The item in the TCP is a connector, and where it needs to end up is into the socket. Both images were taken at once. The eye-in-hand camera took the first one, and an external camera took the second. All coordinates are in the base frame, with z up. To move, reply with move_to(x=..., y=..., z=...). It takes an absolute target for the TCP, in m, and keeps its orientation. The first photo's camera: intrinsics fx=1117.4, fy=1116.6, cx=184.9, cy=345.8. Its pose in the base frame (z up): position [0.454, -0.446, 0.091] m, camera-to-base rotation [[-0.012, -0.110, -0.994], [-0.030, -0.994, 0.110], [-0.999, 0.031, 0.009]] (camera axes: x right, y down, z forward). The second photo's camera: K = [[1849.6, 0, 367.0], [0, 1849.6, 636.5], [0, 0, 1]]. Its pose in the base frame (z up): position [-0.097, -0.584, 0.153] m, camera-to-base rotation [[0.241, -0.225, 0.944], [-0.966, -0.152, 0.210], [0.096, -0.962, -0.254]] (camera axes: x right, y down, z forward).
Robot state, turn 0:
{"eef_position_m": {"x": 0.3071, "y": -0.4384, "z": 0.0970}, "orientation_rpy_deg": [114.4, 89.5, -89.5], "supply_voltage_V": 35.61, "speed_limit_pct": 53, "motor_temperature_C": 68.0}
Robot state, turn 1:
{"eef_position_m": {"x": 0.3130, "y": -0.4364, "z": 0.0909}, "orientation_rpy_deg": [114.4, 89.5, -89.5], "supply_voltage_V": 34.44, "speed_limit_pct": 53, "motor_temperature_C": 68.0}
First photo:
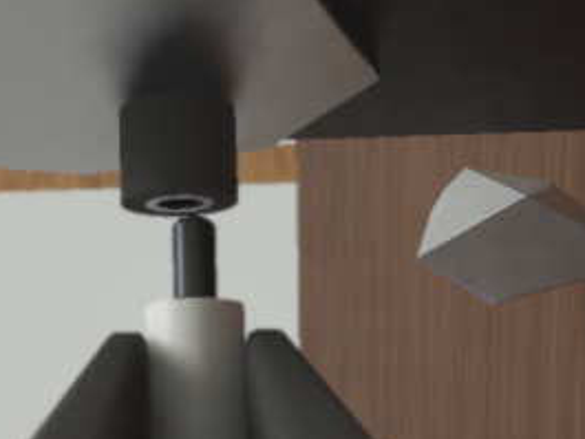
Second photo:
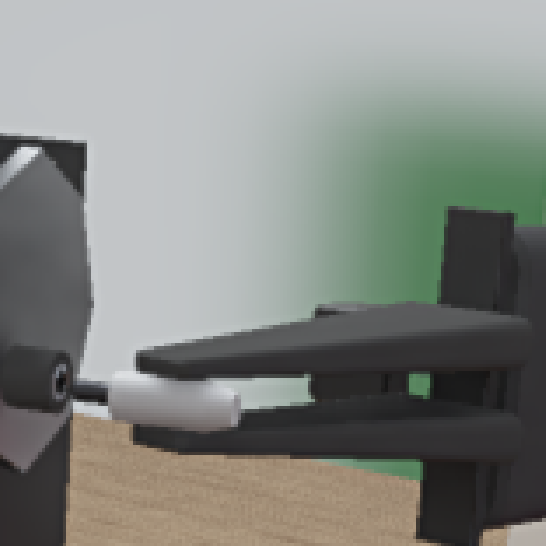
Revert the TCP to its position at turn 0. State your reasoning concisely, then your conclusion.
Now at {"x": 0.3130, "y": -0.4364, "z": 0.0909}
Move by {"x": -0.0059, "y": -0.0020, "z": 0.0061}
x: 0.3130 - 0.0059 = 0.3071
y: -0.4364 - 0.0020 = -0.4384
z: 0.0909 + 0.0061 = 0.0970
=> move_to(x=0.3071, y=-0.4384, z=0.0970)

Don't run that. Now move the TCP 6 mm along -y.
move_to(x=0.3130, y=-0.4424, z=0.0909)

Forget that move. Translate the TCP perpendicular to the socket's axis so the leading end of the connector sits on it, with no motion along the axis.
move_to(x=0.3110, y=-0.4364, z=0.0926)

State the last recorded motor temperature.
68.0 C
